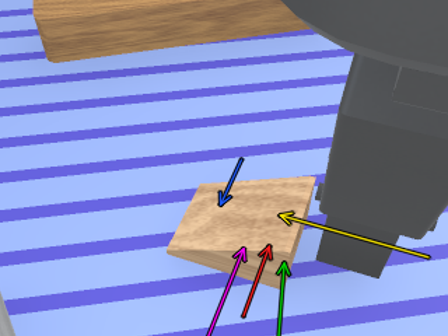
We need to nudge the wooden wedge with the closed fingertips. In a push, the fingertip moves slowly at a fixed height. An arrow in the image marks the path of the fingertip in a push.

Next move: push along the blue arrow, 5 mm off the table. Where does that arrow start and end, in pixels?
From (241, 159) to (220, 204)

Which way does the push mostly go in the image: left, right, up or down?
down

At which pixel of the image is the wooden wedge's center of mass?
(254, 227)

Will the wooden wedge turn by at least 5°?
Yes
